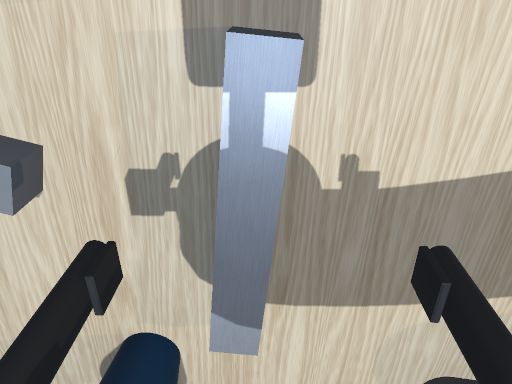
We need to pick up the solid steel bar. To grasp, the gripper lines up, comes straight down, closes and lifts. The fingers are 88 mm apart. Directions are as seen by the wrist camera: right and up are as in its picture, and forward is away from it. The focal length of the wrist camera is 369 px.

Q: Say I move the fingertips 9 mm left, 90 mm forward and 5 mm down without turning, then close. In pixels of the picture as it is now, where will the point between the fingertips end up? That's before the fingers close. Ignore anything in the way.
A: (244, 239)

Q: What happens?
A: The fingers miss it, and close on air.

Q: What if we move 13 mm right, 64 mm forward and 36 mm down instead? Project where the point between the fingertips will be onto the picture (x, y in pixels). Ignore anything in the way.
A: (289, 311)

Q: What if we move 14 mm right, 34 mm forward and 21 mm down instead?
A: (297, 298)

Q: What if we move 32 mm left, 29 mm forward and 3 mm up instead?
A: (178, 239)

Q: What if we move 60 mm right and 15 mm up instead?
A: (465, 210)
